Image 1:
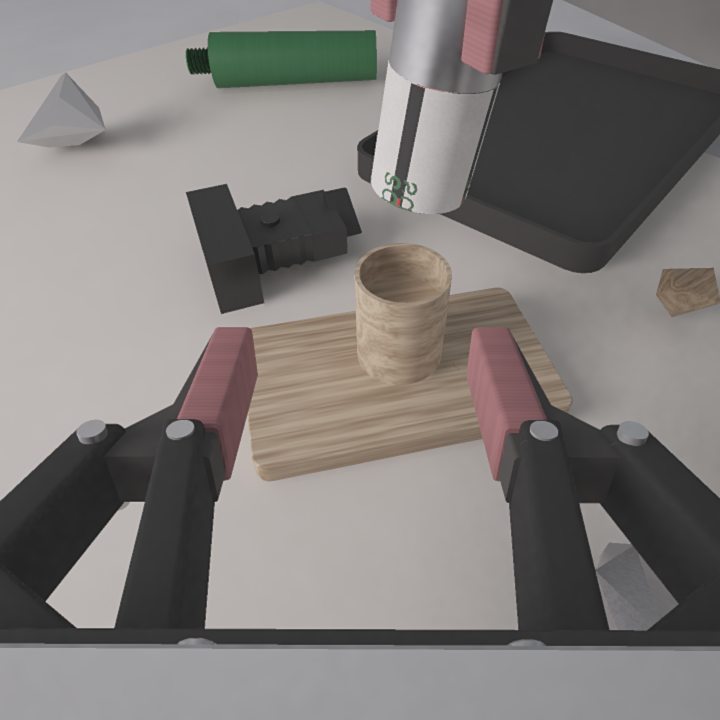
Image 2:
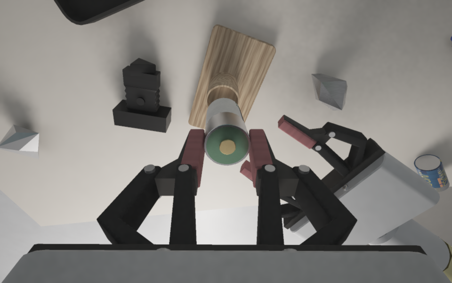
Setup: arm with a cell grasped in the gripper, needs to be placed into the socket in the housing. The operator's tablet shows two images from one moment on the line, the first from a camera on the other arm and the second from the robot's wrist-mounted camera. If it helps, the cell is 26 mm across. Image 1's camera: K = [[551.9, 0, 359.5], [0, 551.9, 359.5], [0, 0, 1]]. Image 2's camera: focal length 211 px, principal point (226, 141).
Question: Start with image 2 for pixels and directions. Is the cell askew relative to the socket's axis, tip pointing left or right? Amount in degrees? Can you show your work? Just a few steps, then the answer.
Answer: Tip at (223, 114)
50 mm back along its center line: (227, 146)
If it were straight, that would be at (222, 155)
The difference has a component of 4.6 px right
At about 1.79 px/mm, that's 4.6 / 1.79 = 2.6 mm
Its tail end leans asin(2.6 / 50) = 3° that way, so its tip points left
Answer: 3 degrees left

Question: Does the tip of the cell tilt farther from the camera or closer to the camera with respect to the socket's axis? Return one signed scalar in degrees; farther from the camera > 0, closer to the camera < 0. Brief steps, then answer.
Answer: If it were straight, the cell would be seen about 28° from end-on
It's seen about 20° from end-on
Its tail end leans 28 - 20 = 8° closer to the camera, so its tip points farther from the camera
Answer: 8

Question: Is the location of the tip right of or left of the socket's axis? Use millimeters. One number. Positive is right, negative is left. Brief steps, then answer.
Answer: Tip at (223, 114), socket at (222, 101)
Gap along the axis ≈ 29.3 mm
Pushed straight in, it lands at (224, 98)
Its miss has a component of 1.4 px right
Scale that way ≈ 1.14 px/mm
Offset = 1.4 / 1.14 = 1.2 mm
Answer: 1.2

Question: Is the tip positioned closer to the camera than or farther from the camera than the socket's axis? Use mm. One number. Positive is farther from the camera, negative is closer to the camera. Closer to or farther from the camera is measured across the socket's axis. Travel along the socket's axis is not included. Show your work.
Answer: Image 2: tip at (223, 114), socket at (222, 101)
Image 1: tip at (418, 187), socket at (403, 272)
Let g be the gap along the axis, d the offset away from image 2's camera, and s the offset to the right in image 2
s ≈ 1.2 mm
In image 2 it looks 9.5 mm out along the axis: 0.41 g + 0.91 d - 0.01 s = 9.5
In image 1 it looks 22.8 mm out along the axis: 0.77 g - 0.35 d - 0.54 s = 22.8
Solving: g = 29.2 mm, d = -2.7 mm
Answer: -2.7
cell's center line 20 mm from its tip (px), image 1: (434, 114)
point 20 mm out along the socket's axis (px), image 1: (406, 217)
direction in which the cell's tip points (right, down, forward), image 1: [-0.12, 0.67, 0.74]
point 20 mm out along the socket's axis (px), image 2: (222, 112)
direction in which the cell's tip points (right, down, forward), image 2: [-0.05, -0.46, 0.89]
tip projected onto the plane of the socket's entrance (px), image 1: (412, 272)
